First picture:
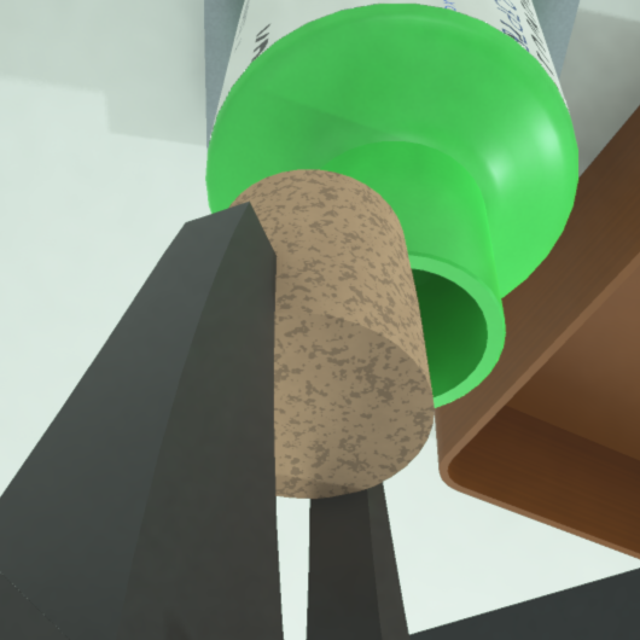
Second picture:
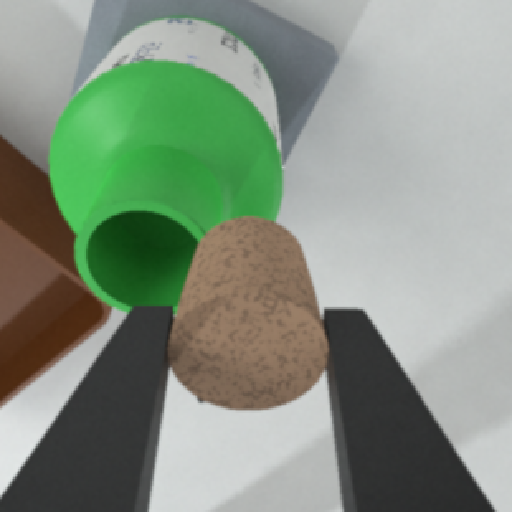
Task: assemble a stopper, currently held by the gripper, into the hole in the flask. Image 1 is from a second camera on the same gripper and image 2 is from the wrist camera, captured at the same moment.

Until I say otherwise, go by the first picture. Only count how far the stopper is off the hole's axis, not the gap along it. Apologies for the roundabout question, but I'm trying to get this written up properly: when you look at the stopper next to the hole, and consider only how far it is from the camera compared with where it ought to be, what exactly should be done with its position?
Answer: Move it farther from the camera

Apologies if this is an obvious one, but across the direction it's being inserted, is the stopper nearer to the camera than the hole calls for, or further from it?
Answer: nearer

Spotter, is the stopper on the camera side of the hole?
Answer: Yes

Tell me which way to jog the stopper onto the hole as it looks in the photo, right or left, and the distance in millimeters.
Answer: Right, 12 millimeters

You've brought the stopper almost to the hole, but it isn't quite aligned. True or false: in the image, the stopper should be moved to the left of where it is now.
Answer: False
